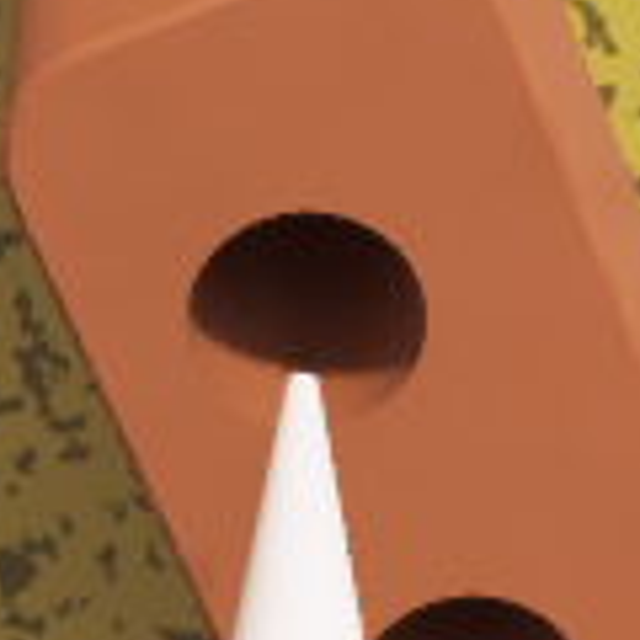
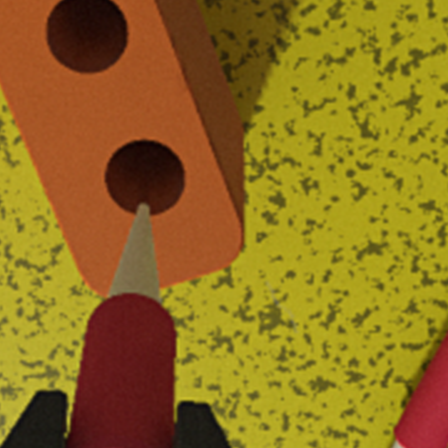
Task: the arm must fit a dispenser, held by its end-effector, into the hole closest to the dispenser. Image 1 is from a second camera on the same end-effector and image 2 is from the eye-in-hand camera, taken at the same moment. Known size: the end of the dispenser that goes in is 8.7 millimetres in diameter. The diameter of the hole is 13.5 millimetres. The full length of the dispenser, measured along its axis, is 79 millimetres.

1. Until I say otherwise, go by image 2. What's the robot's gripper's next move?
It's lined up and straight, so push it straight in.
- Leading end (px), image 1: (301, 387)
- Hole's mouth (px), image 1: (306, 322)
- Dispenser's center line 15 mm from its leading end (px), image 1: (299, 519)
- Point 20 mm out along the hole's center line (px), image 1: (316, 489)
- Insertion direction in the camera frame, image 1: [0.01, -0.43, 0.90]
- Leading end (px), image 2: (143, 209)
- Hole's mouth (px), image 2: (145, 178)
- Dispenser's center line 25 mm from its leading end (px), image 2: (137, 272)
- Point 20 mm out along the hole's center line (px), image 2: (136, 221)
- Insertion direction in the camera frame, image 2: [0.12, -0.32, 0.94]
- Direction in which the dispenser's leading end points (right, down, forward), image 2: [0.08, -0.32, 0.94]
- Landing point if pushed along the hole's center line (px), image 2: (148, 185)
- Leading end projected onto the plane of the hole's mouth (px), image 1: (297, 300)
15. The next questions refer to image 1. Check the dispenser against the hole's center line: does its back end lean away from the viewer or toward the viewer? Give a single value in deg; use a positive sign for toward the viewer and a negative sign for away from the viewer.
0
